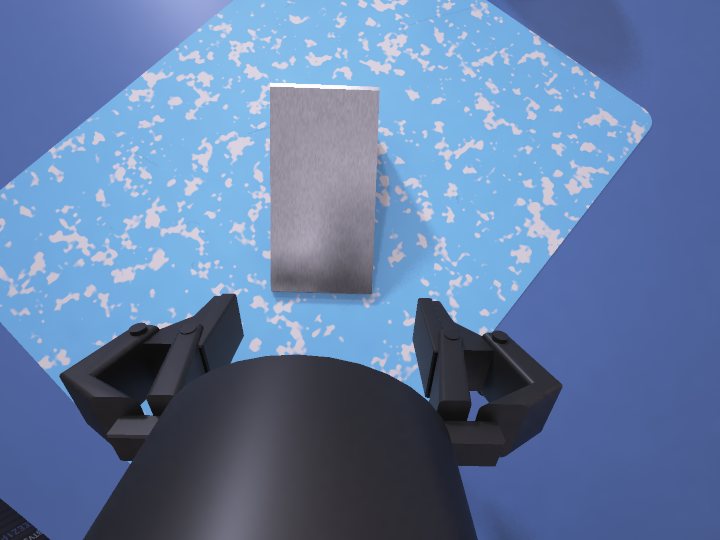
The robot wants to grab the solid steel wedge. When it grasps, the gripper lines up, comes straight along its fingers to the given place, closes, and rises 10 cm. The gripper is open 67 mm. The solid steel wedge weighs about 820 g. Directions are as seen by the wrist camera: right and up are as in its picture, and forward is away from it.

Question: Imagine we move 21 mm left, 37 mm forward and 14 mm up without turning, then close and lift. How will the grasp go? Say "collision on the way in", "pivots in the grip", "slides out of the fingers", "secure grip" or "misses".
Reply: misses
